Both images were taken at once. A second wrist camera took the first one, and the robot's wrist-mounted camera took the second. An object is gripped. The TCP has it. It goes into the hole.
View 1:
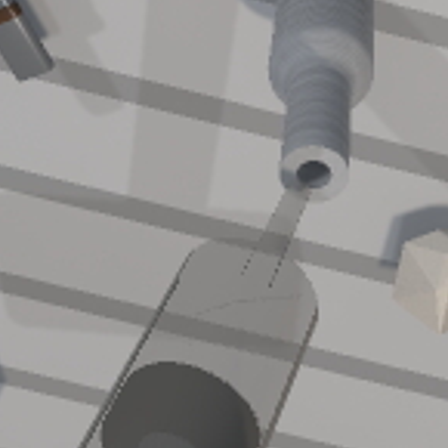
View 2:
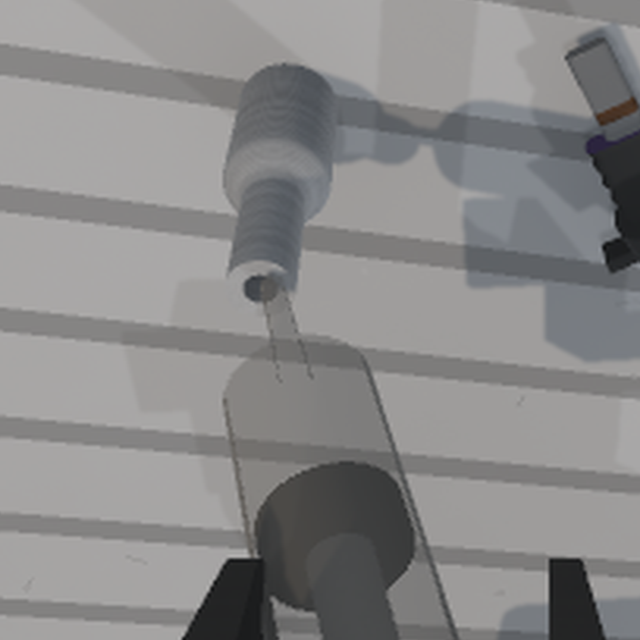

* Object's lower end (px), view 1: (299,189)
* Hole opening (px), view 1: (314,174)
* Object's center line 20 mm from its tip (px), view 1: (258,275)
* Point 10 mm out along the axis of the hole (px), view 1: (311,217)
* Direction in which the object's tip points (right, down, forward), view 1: [0.32, -0.52, 0.79]
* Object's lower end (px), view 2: (271,283)
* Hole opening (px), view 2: (260,289)
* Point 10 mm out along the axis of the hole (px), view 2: (253,333)
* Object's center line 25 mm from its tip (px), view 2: (300,397)
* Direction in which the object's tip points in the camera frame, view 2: [-0.32, -0.52, 0.79]
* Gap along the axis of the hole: 1.3 mm
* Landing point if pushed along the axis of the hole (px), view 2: (272,278)
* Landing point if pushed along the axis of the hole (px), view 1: (300,183)
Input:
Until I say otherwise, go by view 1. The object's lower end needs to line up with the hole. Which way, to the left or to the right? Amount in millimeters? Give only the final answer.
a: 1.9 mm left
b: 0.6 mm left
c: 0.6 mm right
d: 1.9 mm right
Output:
d
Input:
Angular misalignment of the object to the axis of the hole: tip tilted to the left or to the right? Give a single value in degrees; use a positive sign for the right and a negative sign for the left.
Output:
13
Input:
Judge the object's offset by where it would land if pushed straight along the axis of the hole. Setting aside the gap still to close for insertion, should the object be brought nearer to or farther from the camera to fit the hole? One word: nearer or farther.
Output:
nearer
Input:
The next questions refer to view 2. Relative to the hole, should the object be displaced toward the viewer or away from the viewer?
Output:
Away from the viewer
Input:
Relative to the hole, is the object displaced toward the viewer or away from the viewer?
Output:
Toward the viewer
